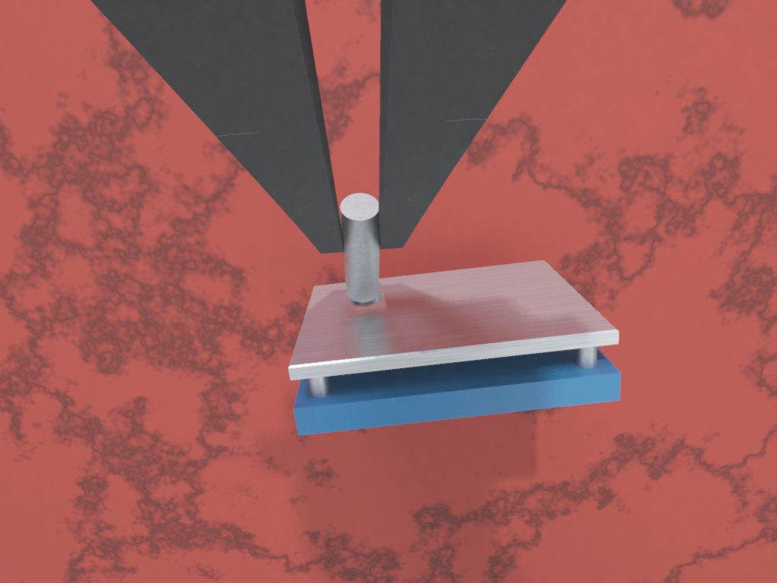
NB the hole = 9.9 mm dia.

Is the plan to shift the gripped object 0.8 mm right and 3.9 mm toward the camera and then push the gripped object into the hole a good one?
Not yet. That move goes the wrong way. Tilt the gripped object's tail end 3 degrees left and 34 degrees away from the camera, pivoting on its tip. Move the gripped object 0.8 mm right and 3.9 mm away from the camera. Then slide it straight in.
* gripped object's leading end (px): (362, 289)
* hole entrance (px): (366, 299)
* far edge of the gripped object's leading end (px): (361, 276)
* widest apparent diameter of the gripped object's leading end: 33 px
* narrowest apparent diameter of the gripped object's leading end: 26 px
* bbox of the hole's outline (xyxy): [350, 293, 383, 305]
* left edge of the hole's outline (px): (350, 301)
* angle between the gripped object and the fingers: 24 degrees
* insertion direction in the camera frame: [0.11, 0.94, 0.33]
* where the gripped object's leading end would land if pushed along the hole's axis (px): (364, 304)
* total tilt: 34 degrees
